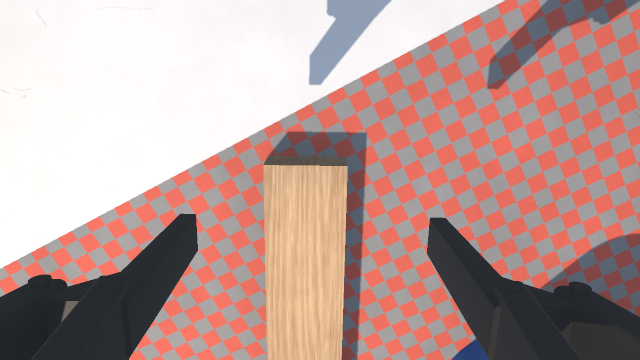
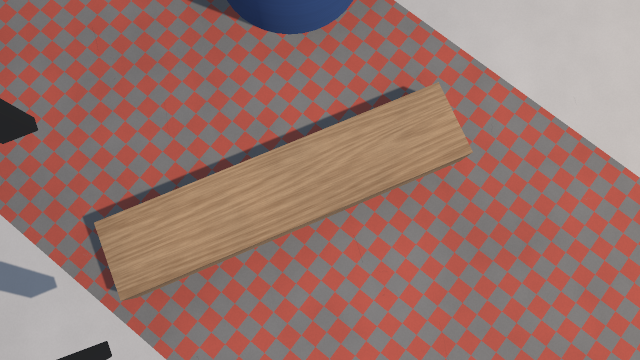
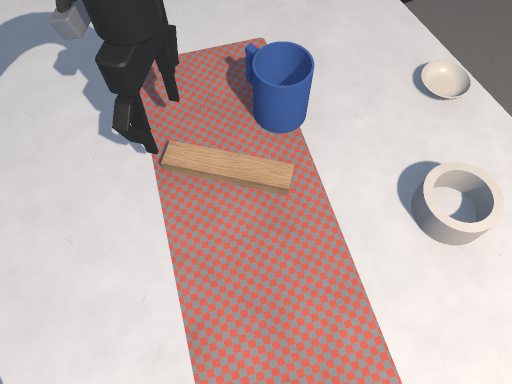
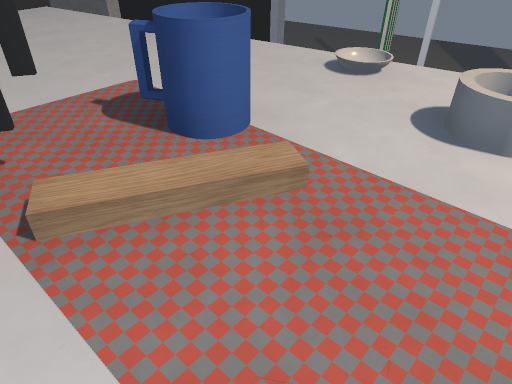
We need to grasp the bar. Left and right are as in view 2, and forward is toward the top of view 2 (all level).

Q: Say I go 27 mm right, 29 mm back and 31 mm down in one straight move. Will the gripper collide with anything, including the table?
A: No
